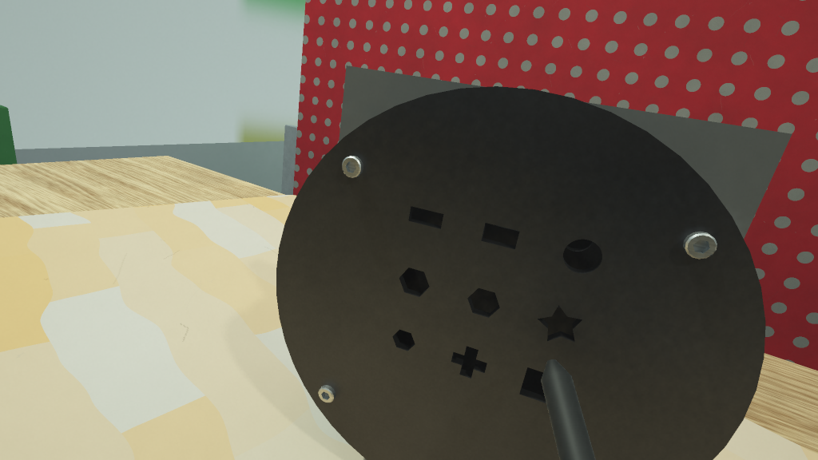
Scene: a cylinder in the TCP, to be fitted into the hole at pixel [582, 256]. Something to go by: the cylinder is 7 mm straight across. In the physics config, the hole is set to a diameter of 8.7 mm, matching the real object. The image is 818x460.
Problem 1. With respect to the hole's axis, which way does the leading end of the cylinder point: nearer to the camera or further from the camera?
nearer
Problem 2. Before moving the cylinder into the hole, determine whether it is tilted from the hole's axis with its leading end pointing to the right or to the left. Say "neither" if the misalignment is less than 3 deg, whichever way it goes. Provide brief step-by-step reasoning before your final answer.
Leading end at (551, 361)
10 mm back along its center line: (562, 404)
If it were straight, that would be at (552, 386)
The difference has a component of 8.3 px to the right
At about 4.78 px/mm, that's 8.3 / 4.78 = 1.7 mm
Its rear end leans asin(1.7 / 10) = 10° that way, so its leading end points to the left
Answer: left
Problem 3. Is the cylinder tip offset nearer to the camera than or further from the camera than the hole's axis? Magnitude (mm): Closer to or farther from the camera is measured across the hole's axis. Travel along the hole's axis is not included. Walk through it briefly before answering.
Leading end at (551, 361), hole at (582, 256)
Gap along the axis ≈ 8.0 mm
Pushed straight in, it lands at (551, 344)
Its miss has a component of 86.4 px further from the camera
Scale that way ≈ 3.7 px/mm
Offset = 86.4 / 3.7 = 23.4 mm
Answer: further, 23.4 mm
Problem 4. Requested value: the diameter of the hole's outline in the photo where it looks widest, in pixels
39 px
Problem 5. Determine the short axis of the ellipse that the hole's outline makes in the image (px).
34 px
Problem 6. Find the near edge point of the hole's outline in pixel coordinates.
(580, 239)
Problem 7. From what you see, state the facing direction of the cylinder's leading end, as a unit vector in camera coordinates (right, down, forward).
[-0.02, -0.75, 0.66]
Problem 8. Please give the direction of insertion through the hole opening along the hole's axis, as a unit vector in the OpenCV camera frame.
[0.32, -0.26, 0.91]
